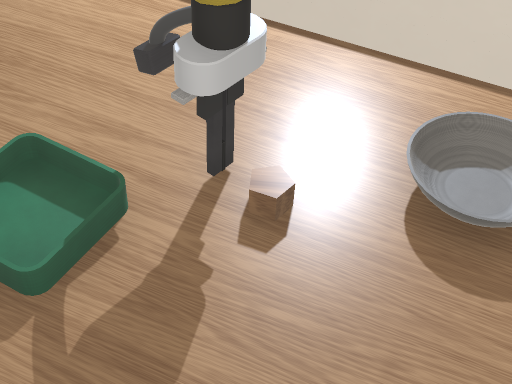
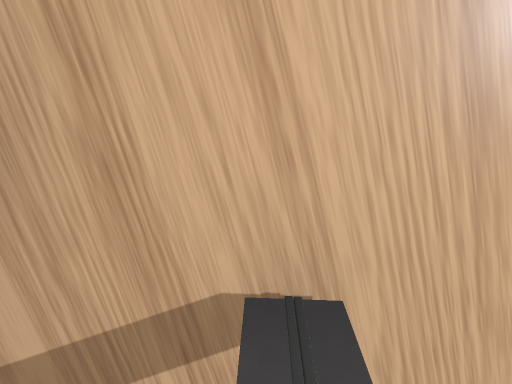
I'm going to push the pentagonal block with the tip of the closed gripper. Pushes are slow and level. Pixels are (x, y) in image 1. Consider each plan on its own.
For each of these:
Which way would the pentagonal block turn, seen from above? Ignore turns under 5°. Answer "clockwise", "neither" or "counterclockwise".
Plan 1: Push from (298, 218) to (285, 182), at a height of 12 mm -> counterclockwise
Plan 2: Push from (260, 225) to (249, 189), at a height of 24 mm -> clockwise
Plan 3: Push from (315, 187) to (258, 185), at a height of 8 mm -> counterclockwise
